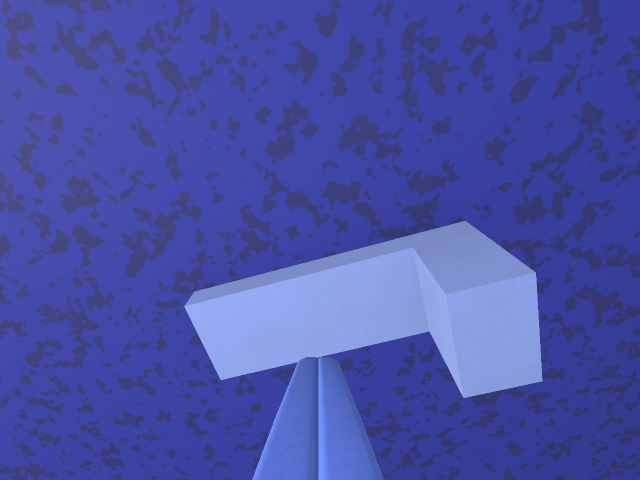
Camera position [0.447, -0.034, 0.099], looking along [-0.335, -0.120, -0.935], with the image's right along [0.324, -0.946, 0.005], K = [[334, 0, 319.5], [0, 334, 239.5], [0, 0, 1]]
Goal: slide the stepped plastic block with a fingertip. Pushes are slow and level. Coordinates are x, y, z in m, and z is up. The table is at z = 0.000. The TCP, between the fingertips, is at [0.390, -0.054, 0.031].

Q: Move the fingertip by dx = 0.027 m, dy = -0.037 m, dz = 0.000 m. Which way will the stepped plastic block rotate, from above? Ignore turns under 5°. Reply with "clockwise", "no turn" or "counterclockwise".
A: no turn
